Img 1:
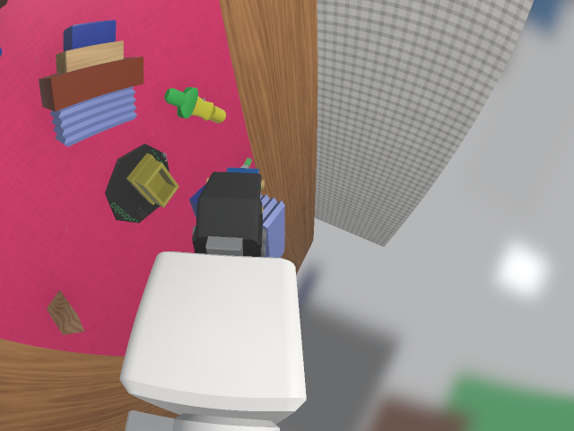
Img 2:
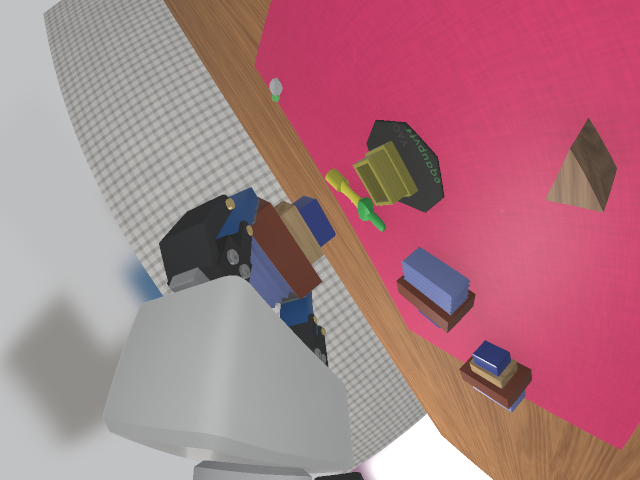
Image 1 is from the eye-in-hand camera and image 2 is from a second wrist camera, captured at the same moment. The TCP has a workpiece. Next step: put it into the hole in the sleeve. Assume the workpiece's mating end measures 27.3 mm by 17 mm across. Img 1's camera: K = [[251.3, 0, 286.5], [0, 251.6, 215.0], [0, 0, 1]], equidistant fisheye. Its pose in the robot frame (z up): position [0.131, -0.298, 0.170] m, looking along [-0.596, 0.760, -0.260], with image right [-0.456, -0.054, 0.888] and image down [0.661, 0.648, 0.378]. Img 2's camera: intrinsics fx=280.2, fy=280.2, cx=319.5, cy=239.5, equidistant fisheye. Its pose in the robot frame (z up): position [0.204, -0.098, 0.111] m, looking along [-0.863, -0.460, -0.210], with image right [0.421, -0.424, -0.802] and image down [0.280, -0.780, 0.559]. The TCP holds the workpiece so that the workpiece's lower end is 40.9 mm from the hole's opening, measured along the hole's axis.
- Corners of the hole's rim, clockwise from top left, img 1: (162, 168), (176, 187), (164, 203), (148, 185)
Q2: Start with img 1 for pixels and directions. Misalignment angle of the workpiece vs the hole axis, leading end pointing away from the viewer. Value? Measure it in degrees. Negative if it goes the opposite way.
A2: 3
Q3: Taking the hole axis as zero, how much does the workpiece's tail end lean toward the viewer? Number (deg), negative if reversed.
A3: 3
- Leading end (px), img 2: (320, 214)
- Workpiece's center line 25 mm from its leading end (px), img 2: (288, 238)
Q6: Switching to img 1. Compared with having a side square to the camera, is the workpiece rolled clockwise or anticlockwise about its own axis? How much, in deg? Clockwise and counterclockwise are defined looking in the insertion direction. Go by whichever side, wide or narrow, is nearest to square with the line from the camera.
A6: 31 degrees clockwise
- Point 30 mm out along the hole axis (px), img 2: (336, 207)
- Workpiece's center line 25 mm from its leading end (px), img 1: (227, 217)
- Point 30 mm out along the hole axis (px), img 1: (188, 199)
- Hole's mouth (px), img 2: (371, 183)
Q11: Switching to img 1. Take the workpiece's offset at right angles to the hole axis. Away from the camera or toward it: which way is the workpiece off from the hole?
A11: away
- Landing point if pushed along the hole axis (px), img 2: (369, 181)
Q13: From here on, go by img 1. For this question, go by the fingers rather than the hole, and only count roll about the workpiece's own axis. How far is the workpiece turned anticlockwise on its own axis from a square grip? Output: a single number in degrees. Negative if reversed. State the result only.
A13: 11
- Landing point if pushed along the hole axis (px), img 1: (164, 186)
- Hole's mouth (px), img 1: (163, 186)
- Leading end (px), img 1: (200, 204)
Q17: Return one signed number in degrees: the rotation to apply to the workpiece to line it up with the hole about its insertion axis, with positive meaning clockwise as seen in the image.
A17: -14
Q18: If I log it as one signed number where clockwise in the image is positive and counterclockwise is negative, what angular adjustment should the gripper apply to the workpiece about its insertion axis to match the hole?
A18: -14°
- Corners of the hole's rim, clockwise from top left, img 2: (355, 167), (367, 163), (388, 201), (375, 202)
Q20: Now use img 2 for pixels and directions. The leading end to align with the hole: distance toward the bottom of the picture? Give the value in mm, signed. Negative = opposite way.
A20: 1.8
